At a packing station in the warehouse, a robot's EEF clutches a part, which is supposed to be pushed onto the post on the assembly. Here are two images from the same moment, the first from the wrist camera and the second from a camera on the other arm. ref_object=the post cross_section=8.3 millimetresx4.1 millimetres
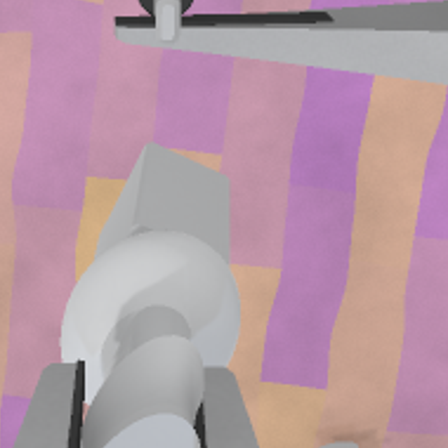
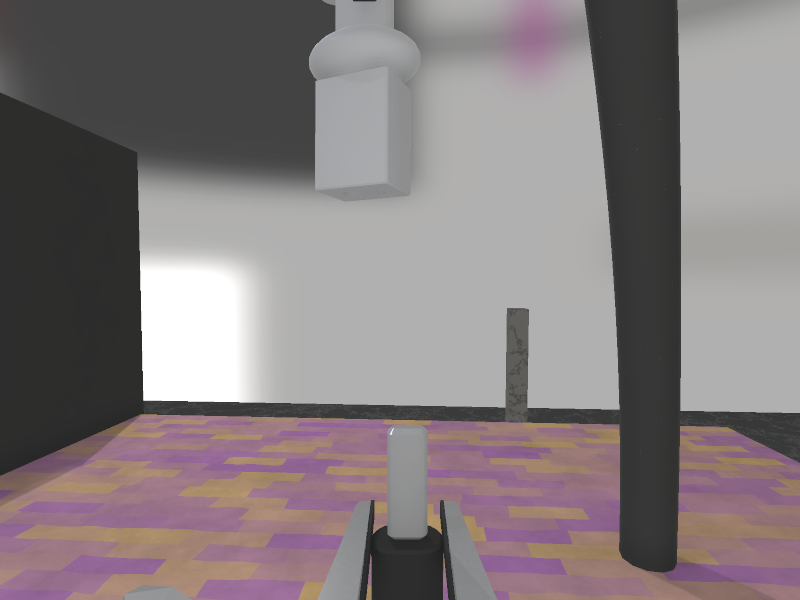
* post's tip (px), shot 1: (168, 22)
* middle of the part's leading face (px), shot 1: (163, 209)
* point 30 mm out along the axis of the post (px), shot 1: (170, 94)
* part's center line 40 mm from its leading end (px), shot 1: (139, 419)
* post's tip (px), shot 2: (407, 426)
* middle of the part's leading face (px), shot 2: (363, 193)
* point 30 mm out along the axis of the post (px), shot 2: (407, 278)
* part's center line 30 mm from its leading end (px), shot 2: (364, 40)
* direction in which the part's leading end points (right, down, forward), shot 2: [0.00, 1.00, 0.01]
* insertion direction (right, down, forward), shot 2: [0.00, 1.00, 0.08]
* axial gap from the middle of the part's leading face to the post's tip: 46.9 mm
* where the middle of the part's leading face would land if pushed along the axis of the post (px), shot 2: (365, 425)
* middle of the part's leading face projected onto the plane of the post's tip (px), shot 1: (160, 71)
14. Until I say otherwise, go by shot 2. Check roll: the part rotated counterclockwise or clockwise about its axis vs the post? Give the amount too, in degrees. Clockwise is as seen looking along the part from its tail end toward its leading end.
clockwise, 23°
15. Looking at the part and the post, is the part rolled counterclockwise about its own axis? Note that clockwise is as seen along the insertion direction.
no
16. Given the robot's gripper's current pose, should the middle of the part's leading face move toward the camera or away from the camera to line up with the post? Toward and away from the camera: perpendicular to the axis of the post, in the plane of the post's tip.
toward
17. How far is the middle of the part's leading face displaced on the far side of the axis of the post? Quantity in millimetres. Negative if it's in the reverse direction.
+1.3
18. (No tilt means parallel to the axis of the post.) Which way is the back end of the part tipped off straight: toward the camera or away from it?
The back end is tipped away from the camera.
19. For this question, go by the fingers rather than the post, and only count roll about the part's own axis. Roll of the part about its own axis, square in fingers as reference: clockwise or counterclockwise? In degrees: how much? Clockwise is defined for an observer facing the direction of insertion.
clockwise, 24°
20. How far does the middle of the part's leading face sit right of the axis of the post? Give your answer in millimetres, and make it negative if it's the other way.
-8.5
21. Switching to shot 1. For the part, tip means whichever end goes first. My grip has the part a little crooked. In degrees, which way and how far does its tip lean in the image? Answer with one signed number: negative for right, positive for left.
-4°
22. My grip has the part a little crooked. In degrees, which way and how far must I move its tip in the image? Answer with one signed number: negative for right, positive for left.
4°
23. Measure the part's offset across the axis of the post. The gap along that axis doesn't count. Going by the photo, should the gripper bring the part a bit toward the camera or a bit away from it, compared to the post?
A bit toward the camera, 8.5 mm.
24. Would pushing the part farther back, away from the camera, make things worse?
Yes
